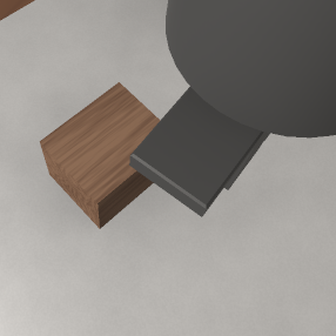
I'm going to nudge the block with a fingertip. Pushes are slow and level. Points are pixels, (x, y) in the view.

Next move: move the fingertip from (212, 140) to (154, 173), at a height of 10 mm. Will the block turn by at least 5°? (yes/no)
yes
